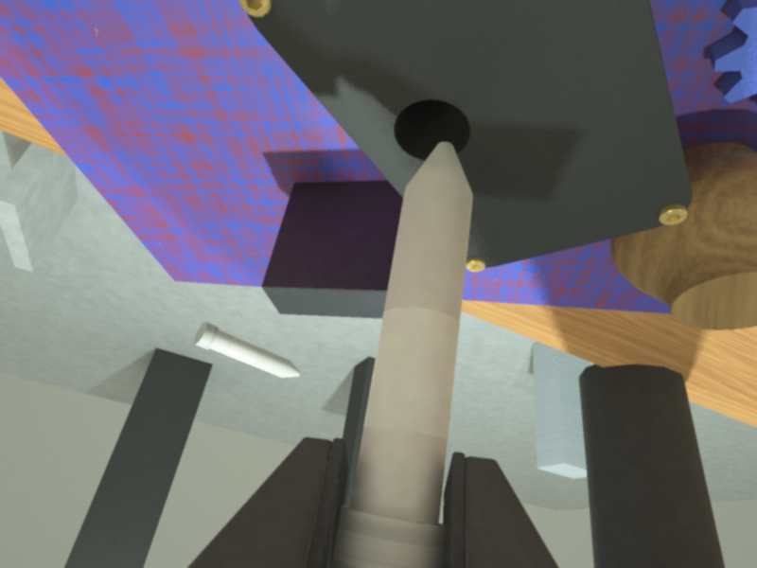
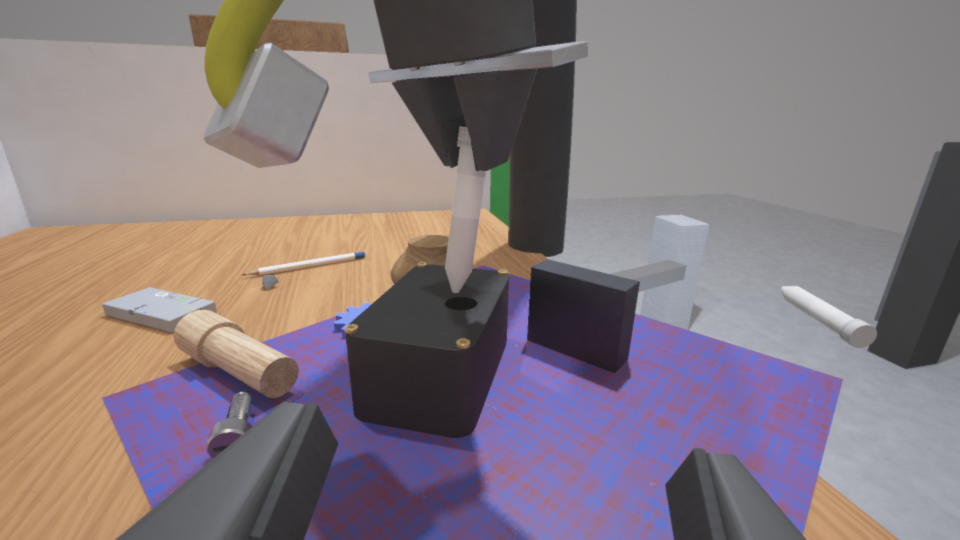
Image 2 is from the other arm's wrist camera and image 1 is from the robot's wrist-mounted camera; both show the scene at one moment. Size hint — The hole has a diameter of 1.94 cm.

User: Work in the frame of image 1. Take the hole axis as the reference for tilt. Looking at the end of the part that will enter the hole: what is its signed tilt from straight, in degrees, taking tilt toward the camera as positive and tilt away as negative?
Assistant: 8°

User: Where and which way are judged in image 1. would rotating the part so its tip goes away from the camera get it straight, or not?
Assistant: yes

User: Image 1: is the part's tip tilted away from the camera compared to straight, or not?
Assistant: no

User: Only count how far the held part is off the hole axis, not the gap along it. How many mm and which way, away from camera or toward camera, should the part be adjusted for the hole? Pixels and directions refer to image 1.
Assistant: 1 mm away from the camera.

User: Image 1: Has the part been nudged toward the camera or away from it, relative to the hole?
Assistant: Toward it

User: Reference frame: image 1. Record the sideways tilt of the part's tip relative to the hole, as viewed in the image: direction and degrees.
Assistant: Right, 2°

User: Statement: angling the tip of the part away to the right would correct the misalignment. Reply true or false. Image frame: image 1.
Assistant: false

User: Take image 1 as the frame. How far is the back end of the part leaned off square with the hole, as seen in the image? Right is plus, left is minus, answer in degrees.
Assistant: -2°

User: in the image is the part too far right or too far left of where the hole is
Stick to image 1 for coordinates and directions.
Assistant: too far right

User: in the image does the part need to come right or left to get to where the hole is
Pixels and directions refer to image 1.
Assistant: left

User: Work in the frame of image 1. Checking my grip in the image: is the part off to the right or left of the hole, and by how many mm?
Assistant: Right, 4 mm
